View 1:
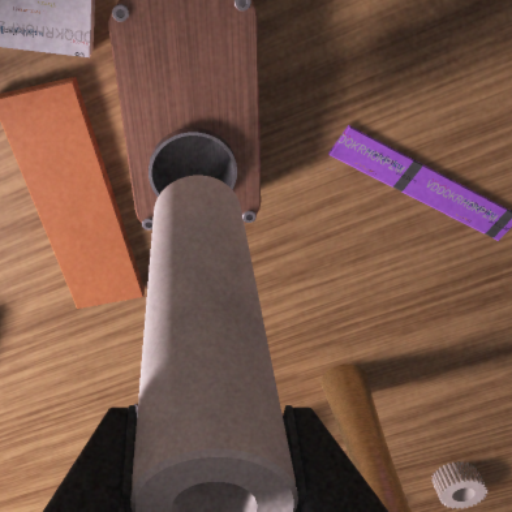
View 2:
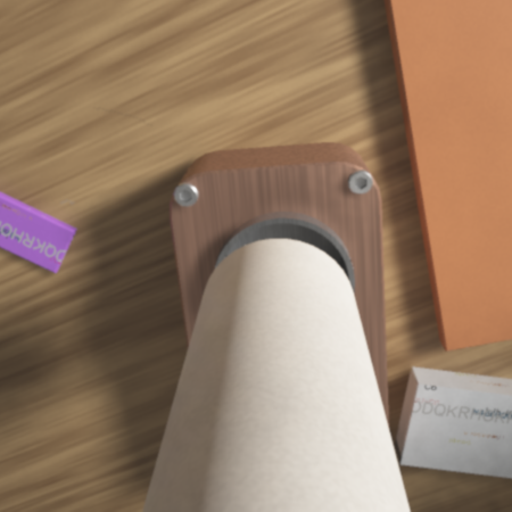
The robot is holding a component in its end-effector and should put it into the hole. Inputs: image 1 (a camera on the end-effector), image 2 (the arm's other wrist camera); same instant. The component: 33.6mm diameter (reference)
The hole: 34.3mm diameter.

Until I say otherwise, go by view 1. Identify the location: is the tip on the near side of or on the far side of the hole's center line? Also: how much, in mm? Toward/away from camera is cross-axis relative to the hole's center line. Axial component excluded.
5.6 mm to the far side

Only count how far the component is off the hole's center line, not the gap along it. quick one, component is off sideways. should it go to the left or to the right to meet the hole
to the left

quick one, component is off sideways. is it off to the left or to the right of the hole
to the right
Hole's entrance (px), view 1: x=192, y=173
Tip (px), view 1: x=197, y=214
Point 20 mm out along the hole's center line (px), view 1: x=193, y=196
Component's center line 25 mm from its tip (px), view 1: x=199, y=251
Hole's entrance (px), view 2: x=283, y=285
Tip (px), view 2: x=278, y=310
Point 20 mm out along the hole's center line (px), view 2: x=284, y=323
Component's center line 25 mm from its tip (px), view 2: x=277, y=376
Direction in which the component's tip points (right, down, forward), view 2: [0.03, -0.27, 0.96]
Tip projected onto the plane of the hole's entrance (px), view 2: x=278, y=265
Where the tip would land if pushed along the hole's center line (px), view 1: x=195, y=185

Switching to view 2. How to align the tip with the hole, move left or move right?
Right
